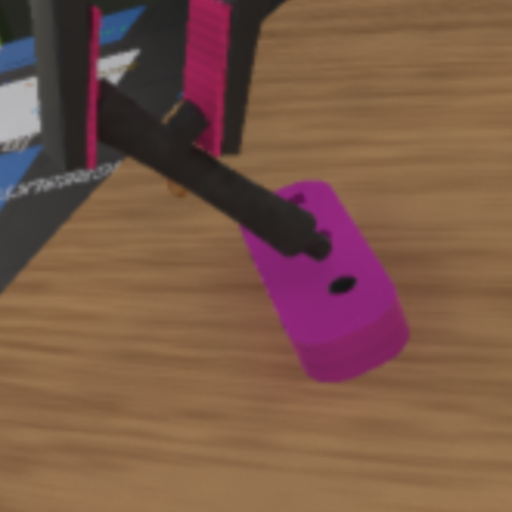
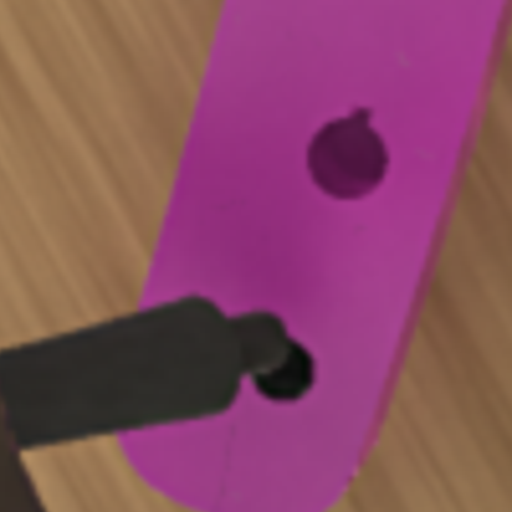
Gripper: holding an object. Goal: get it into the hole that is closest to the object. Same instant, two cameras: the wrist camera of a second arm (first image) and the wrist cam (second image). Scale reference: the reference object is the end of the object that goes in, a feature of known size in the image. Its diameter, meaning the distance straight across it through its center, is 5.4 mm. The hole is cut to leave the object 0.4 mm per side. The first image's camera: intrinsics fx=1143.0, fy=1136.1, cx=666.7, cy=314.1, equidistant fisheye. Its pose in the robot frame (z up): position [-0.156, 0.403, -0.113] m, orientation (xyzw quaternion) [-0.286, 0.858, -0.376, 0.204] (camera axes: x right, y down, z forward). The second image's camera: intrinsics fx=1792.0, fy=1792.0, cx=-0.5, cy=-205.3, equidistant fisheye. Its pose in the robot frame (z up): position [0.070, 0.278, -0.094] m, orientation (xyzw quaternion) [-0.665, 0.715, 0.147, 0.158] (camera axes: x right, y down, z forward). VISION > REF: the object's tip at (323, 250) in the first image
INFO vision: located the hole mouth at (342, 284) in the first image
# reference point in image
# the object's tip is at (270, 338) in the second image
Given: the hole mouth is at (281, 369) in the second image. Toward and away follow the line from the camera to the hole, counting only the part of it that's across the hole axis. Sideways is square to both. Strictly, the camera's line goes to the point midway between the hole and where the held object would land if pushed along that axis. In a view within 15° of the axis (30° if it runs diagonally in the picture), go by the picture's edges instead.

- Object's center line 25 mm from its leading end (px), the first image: (235, 195)
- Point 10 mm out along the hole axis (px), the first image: (327, 245)
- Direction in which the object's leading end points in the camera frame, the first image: [0.47, 0.38, 0.79]
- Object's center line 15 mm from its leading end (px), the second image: (131, 372)
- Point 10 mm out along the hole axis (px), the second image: (248, 404)
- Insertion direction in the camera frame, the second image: [0.42, 0.00, 0.91]
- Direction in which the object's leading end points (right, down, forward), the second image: [0.83, 0.00, 0.56]
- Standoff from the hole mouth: 6.3 mm
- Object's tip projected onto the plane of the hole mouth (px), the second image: (290, 318)
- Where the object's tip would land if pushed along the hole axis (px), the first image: (333, 274)
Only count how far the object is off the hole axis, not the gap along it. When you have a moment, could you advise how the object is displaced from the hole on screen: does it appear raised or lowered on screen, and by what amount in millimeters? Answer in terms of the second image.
Raised, 4.9 mm
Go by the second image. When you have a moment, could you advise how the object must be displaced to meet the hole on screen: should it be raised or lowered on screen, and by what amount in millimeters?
Lowered, 4.9 mm
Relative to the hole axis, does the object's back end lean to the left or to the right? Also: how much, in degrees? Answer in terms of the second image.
Left, 31°
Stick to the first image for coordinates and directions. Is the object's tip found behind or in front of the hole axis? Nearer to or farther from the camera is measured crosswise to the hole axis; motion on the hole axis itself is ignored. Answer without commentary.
Behind
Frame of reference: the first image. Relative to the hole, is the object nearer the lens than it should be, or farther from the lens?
Farther
